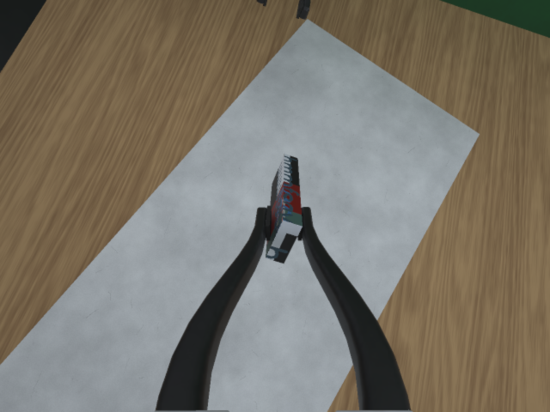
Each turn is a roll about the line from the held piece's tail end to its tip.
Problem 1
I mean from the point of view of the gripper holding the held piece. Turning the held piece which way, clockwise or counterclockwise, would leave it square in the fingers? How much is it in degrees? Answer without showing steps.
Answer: counterclockwise, 21°
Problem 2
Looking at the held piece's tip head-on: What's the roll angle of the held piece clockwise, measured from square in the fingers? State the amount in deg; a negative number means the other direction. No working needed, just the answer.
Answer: -21
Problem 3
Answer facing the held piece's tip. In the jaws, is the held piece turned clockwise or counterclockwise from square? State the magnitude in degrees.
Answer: counterclockwise, 21°
